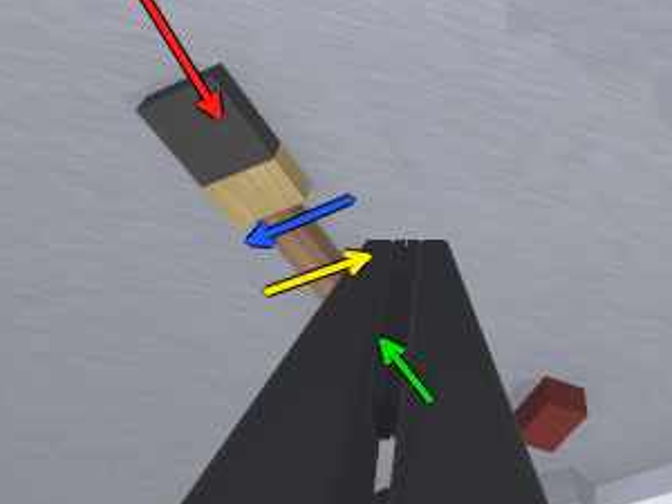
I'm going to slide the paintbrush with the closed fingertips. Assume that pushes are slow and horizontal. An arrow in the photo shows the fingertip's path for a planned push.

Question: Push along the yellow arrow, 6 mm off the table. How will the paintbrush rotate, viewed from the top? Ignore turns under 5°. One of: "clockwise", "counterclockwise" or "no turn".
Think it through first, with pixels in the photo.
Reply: The push goes from (267, 291) to (366, 256).
In the photo, it goes mostly right.
The center of mass is at (280, 214).
The push's line passes below the center of mass.
Pushing right, below the center of mass, turns it counterclockwise.
Answer: counterclockwise
